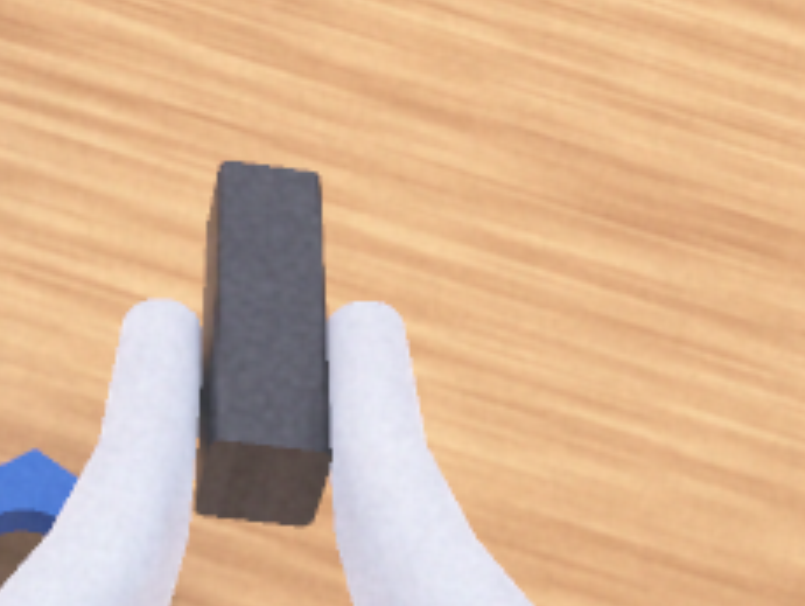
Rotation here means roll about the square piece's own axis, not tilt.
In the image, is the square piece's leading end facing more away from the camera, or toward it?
away

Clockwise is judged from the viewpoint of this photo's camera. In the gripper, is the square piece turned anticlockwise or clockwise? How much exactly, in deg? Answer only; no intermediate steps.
clockwise, 10°
